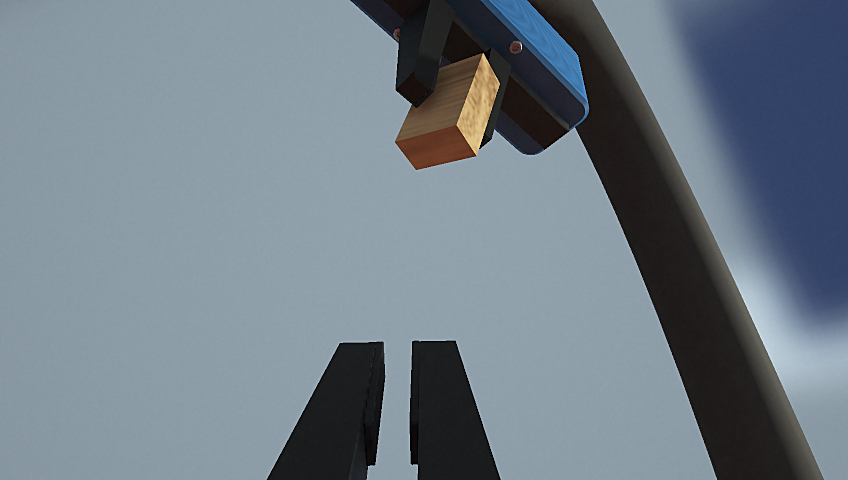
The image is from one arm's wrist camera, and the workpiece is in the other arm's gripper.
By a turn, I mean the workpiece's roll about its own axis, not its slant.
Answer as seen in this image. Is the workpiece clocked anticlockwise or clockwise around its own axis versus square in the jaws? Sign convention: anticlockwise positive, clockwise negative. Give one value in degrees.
-19
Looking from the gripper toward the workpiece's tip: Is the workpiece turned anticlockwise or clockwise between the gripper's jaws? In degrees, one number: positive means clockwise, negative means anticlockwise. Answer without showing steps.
-19
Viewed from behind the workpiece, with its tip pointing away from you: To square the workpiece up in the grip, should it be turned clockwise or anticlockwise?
Clockwise
